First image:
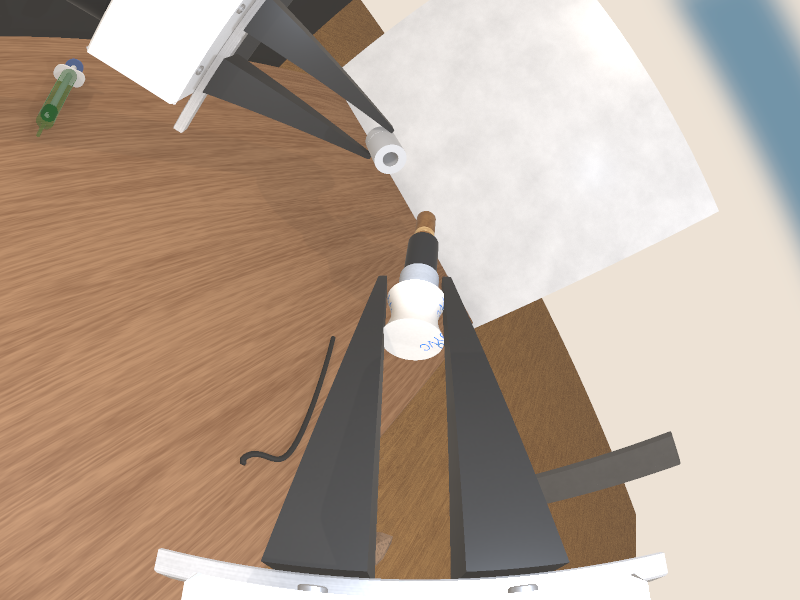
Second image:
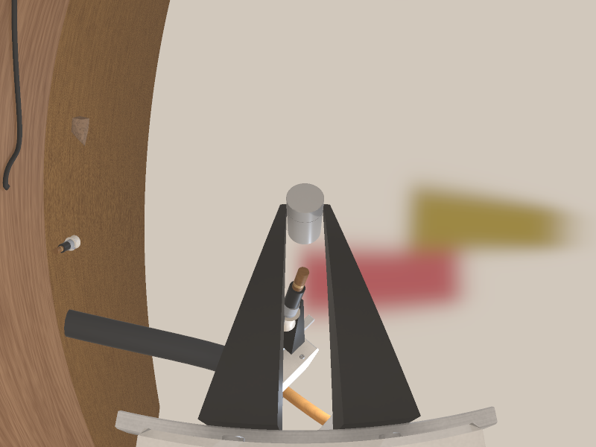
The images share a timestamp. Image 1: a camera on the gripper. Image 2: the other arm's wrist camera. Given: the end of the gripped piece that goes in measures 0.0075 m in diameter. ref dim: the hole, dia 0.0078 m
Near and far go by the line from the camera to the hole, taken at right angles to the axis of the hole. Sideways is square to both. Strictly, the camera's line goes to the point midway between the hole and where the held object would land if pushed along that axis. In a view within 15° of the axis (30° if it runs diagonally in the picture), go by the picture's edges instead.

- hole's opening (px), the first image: [390, 159]
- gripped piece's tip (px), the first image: [426, 218]
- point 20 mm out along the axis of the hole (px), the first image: [400, 177]
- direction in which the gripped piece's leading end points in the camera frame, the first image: [0.11, -0.70, 0.71]
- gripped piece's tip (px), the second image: [303, 271]
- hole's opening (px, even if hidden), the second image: [304, 230]
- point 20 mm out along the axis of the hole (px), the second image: [303, 250]
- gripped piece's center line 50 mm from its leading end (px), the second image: [287, 312]
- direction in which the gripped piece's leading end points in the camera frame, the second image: [0.24, -0.73, -0.64]
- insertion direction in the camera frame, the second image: [0.00, -0.56, -0.83]
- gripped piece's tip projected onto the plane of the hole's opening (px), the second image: [305, 224]
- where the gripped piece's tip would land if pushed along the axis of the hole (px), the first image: [396, 161]
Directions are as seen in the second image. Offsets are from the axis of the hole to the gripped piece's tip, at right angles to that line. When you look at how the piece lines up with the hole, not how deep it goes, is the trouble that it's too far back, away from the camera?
Yes
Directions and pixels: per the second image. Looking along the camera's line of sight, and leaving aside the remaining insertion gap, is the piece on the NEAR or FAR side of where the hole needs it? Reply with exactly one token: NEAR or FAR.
FAR
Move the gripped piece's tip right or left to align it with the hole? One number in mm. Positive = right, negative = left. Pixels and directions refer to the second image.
-1
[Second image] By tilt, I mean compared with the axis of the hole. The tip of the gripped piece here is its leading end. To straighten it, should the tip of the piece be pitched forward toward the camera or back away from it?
The tip should be pitched forward toward the camera.
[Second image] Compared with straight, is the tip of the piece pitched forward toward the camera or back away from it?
The tip is pitched back away from the camera.
